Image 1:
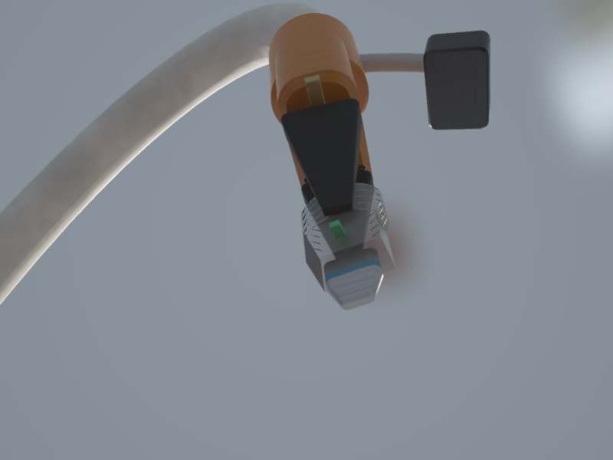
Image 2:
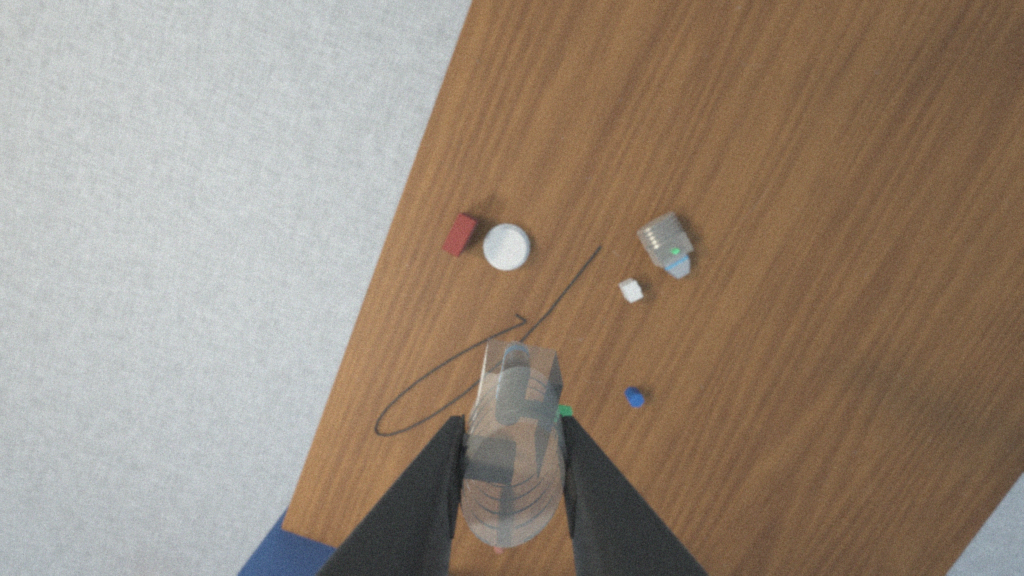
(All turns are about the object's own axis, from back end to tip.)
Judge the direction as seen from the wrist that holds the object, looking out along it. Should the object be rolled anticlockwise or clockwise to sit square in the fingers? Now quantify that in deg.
11° anticlockwise
